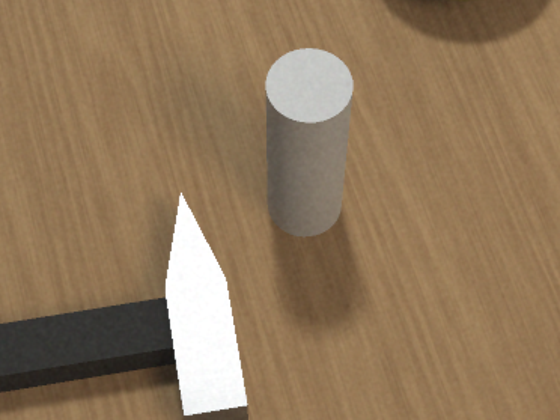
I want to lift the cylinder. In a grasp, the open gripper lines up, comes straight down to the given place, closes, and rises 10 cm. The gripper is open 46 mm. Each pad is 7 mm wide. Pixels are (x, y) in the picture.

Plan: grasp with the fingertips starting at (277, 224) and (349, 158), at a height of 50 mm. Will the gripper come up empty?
Yes
